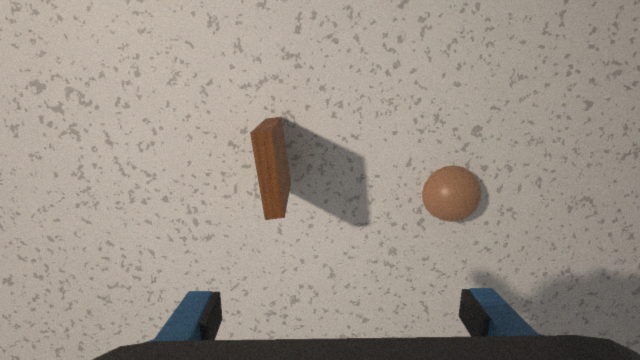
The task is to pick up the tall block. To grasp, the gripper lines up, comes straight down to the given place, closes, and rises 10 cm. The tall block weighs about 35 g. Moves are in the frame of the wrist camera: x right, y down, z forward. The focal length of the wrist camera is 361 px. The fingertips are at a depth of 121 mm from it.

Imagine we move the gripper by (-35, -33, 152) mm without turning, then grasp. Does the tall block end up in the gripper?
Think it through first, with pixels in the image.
Open fingertips: (230, 190) and (336, 190)
Their height above the table: 37 mm
Way in: clear.
The fingers overlap it by 42 mm from their tips.
Width at the pads: 14 mm
Once gripped, the pads press on it head-on.
Weight: about 35 g
Center of mass: (274, 162), 23 mm horizontally from the middle of where it's gripped
The pads can hold that.
Answer: Yes
